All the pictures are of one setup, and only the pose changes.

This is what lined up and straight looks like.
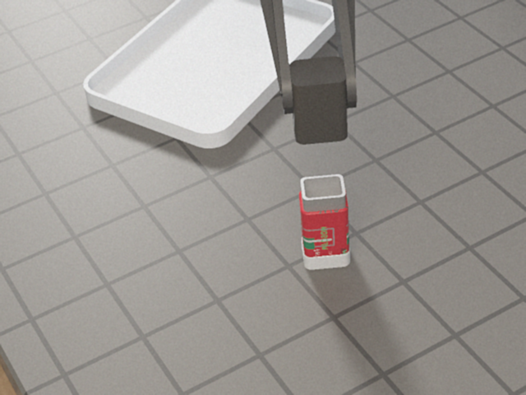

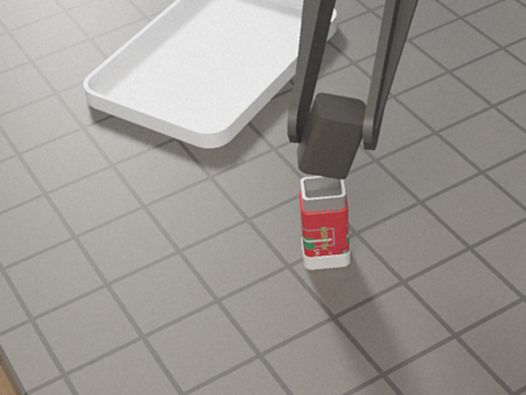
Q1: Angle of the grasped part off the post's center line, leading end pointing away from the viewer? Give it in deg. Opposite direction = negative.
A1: -1
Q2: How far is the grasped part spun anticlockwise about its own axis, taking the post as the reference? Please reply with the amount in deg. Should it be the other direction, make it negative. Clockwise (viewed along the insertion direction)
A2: -1
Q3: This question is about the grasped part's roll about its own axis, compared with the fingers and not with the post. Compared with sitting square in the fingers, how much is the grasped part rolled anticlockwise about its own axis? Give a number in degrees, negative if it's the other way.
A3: +18
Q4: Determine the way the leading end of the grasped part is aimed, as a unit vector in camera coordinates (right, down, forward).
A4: [-0.24, 0.72, 0.65]
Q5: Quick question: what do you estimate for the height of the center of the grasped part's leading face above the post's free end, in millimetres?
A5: 15.1 mm

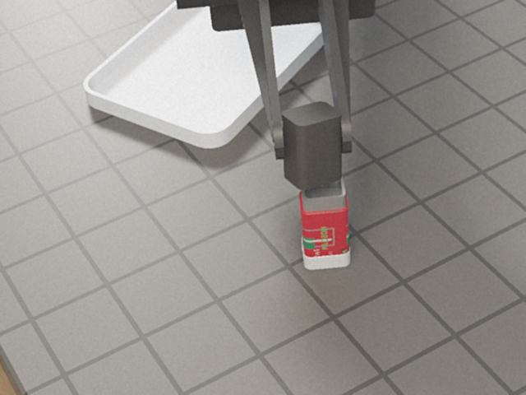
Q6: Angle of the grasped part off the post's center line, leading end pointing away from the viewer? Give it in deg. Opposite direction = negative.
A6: -13
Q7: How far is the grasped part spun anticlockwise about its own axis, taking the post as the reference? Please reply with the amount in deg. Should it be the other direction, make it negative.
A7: +26
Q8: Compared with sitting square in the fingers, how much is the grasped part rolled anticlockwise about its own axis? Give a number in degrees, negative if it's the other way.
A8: +26
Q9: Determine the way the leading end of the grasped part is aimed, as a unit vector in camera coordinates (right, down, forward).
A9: [0.04, 0.87, 0.49]
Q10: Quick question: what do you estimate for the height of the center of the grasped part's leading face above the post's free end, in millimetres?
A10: 7.6 mm

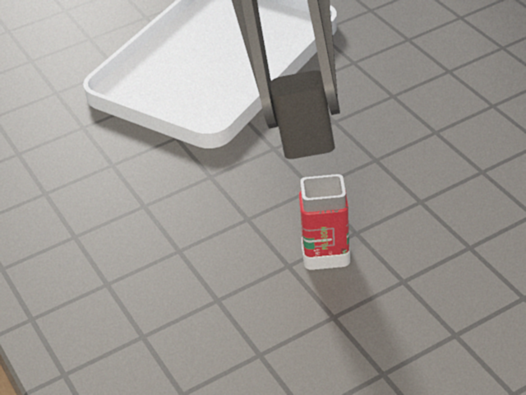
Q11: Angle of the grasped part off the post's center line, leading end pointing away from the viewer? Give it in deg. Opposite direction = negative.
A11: -10
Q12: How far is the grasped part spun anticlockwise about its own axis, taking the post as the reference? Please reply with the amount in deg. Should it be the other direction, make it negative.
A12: 0
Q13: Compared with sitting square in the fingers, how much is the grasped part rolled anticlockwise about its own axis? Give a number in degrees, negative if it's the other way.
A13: +2
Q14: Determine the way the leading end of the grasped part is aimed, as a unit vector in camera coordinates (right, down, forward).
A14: [0.18, 0.83, 0.53]
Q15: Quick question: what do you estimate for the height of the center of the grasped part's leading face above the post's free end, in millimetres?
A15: 23.5 mm

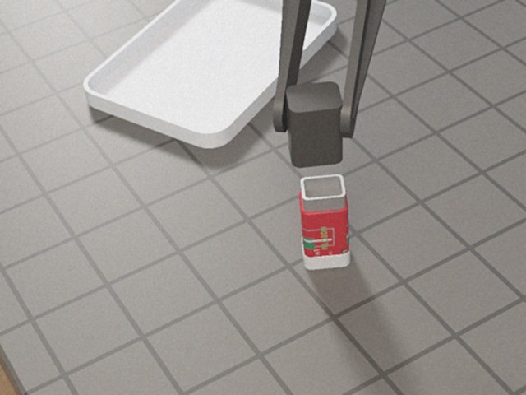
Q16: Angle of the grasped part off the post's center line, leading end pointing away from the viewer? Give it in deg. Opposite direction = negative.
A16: +1
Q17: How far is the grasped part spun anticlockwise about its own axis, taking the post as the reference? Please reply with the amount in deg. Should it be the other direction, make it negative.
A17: +3
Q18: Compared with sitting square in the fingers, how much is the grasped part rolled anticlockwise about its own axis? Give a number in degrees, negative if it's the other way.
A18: +19
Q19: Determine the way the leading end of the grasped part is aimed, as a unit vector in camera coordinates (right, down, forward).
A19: [0.05, 0.72, 0.69]
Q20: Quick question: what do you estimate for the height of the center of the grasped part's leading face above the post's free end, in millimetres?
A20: 22.2 mm

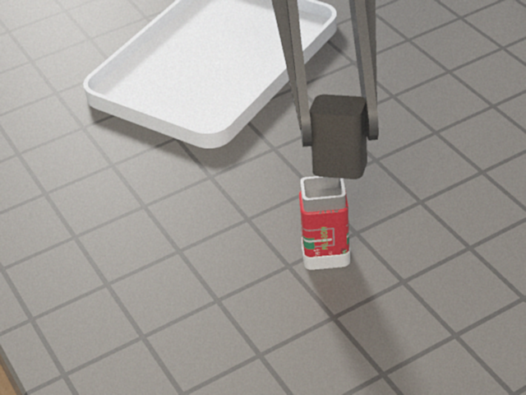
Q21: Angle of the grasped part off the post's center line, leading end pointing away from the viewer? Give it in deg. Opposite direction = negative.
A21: -10
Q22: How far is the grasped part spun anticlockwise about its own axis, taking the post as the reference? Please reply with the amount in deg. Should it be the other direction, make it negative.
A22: -17
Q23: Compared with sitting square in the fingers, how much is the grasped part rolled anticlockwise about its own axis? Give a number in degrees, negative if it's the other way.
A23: -17
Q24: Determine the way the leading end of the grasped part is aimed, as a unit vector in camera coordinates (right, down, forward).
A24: [0.07, 0.84, 0.53]
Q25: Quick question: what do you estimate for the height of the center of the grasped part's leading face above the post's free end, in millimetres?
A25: 11.5 mm

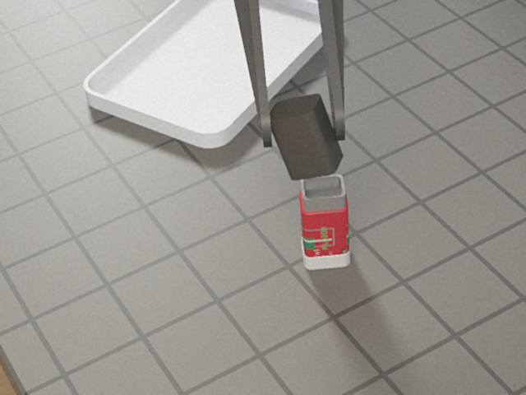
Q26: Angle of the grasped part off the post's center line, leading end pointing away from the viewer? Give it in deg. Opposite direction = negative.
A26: -13
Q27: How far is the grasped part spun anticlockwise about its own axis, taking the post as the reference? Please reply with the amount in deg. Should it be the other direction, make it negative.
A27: -19
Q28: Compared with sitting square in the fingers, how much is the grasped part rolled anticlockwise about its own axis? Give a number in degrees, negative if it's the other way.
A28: -21
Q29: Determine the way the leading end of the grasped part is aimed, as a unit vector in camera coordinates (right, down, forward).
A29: [0.35, 0.82, 0.45]
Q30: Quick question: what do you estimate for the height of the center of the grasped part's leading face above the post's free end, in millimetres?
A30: 11.4 mm

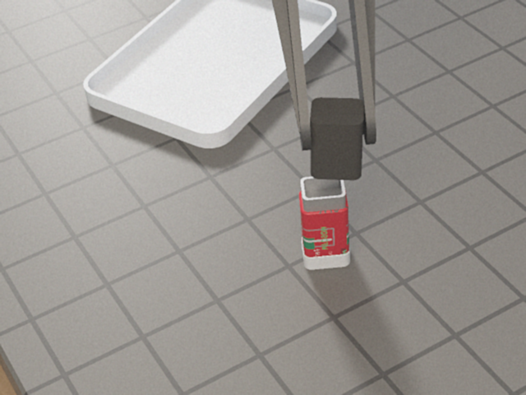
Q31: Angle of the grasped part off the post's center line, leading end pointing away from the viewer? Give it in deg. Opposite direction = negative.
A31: 0
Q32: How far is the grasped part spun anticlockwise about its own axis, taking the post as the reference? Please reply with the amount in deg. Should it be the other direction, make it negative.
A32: -9
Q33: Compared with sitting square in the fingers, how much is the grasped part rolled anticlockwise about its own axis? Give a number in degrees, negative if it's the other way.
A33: -9
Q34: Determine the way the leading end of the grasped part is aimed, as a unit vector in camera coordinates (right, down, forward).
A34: [0.04, 0.73, 0.68]
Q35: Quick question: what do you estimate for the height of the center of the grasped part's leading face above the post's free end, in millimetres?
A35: 12.4 mm
